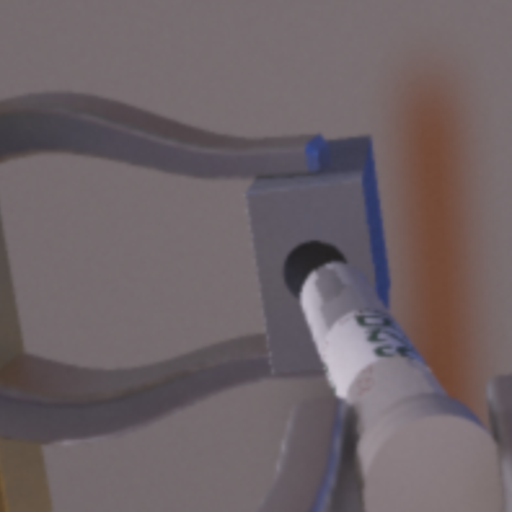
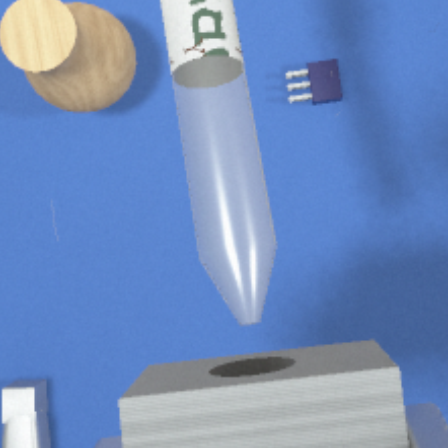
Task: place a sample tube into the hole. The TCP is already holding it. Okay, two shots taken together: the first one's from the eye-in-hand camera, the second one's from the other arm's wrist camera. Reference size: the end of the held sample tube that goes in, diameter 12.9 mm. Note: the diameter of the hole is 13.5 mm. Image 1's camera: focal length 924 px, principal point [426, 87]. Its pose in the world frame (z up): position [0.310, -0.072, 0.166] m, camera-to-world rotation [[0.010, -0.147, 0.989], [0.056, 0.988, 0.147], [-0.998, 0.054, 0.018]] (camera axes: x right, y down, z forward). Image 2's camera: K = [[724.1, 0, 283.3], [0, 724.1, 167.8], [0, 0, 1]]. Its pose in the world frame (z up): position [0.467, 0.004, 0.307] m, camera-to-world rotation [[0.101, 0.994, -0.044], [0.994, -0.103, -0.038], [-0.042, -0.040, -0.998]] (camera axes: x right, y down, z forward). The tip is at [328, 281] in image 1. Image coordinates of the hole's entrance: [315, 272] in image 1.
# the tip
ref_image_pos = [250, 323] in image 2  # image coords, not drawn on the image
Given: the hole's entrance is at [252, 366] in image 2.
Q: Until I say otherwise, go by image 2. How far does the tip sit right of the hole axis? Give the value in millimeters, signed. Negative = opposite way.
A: 0.3
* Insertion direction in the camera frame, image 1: [-0.02, -0.14, 0.99]
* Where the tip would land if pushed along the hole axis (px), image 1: [330, 271]
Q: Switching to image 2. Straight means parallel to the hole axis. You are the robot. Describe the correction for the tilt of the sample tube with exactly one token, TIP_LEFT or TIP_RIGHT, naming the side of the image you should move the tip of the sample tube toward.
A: TIP_LEFT
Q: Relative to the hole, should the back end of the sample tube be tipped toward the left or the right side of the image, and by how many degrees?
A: Toward the right side, 4 degrees
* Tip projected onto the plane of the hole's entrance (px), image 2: [254, 362]
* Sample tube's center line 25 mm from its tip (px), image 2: [225, 175]
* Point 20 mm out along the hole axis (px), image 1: [305, 308]
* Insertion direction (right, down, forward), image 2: [0.11, 0.99, -0.07]
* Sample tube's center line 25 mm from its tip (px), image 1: [346, 316]
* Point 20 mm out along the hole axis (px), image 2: [239, 236]
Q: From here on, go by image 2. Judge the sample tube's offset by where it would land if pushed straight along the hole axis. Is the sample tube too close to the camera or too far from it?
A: Too far
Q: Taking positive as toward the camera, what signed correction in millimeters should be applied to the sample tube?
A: +3.0 mm
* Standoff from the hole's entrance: 6.1 mm
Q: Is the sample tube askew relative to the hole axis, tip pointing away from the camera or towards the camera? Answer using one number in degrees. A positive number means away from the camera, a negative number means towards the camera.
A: -13
